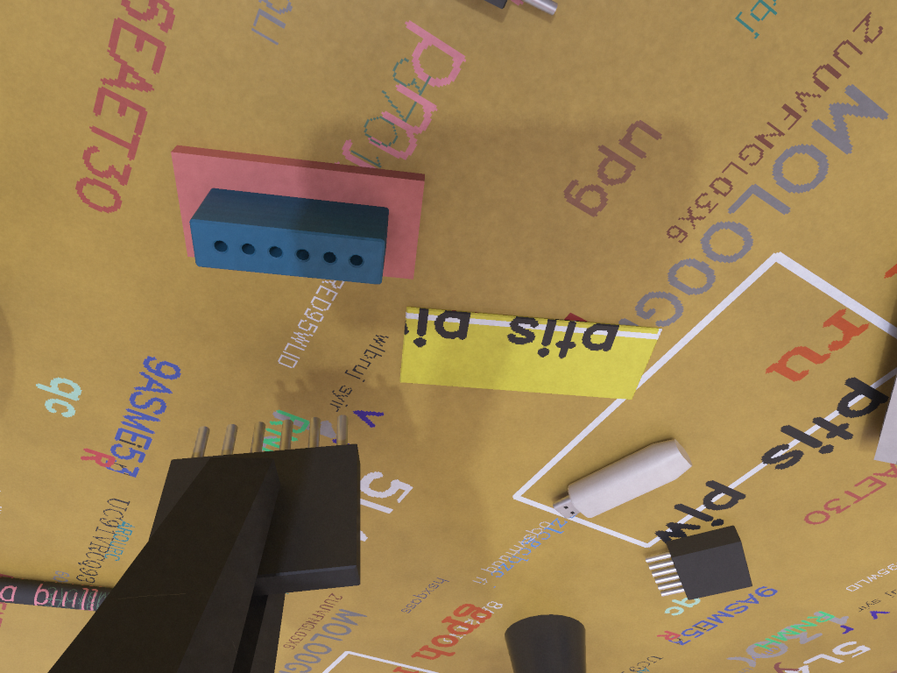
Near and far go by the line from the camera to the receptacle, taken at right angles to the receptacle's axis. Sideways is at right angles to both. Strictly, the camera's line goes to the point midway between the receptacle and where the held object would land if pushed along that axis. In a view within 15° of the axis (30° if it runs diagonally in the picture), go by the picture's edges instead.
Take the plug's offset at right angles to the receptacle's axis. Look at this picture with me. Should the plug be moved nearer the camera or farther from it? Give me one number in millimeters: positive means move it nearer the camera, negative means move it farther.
+22.9 mm
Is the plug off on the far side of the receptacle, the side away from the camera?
Yes
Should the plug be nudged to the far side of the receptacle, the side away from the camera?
No
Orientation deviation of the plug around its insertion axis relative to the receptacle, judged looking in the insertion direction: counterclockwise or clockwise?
counterclockwise
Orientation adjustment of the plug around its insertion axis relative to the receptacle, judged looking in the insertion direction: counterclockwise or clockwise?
clockwise
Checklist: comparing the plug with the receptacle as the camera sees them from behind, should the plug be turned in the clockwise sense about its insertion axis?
Yes
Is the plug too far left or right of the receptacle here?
right
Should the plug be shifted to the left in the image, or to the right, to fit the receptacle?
It should be shifted to the left.
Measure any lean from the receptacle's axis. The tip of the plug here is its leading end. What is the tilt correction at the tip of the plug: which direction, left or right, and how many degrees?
Right, 6°
